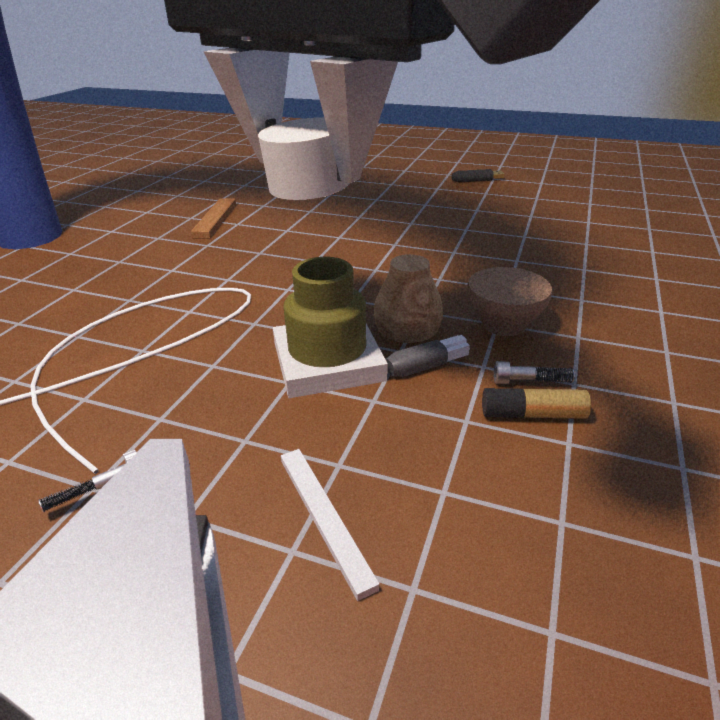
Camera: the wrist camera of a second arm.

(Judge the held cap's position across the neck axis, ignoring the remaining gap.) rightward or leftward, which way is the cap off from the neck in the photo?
leftward
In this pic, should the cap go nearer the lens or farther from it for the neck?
Farther
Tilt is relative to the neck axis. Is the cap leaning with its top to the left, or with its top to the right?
Top to the left
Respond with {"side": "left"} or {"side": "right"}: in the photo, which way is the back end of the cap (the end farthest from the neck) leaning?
{"side": "left"}
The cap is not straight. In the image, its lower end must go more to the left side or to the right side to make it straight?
left
